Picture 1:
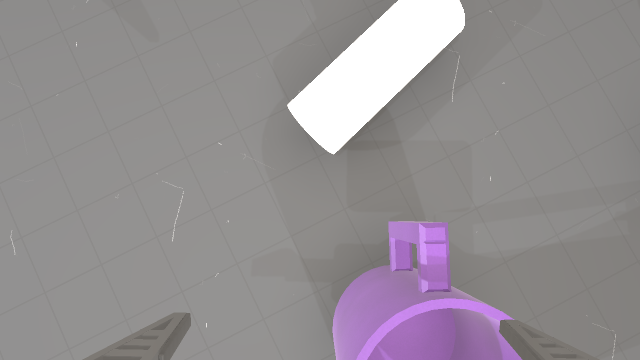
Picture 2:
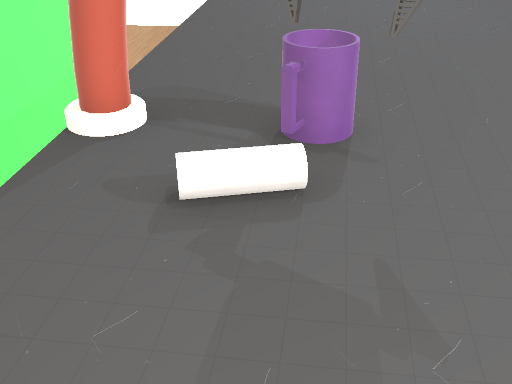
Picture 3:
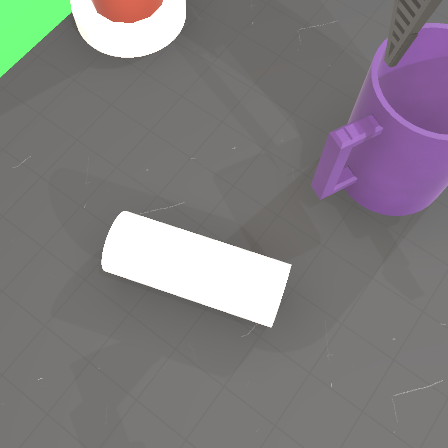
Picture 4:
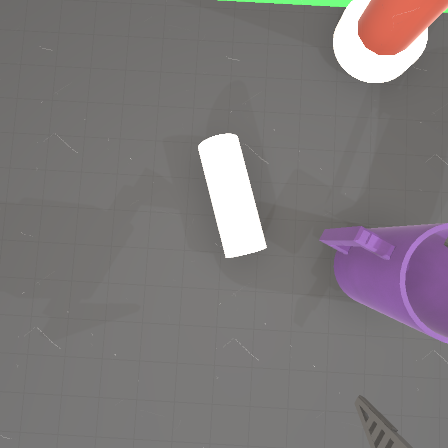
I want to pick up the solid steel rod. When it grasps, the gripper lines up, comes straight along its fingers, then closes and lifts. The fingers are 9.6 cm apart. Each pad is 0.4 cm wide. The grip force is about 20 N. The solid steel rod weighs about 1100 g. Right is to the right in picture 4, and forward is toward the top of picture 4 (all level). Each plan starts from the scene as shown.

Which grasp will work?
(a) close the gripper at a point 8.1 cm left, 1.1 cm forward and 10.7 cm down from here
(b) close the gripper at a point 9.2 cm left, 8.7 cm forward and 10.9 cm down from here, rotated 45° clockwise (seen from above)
(b)
